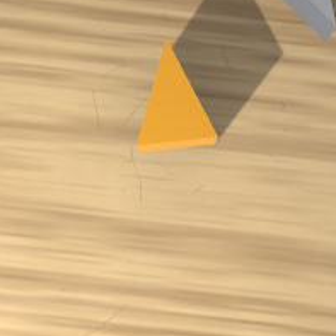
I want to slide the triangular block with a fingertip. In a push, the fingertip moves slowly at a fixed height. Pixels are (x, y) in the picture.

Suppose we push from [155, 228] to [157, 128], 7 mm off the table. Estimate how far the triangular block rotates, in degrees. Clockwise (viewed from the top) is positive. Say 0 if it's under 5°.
26
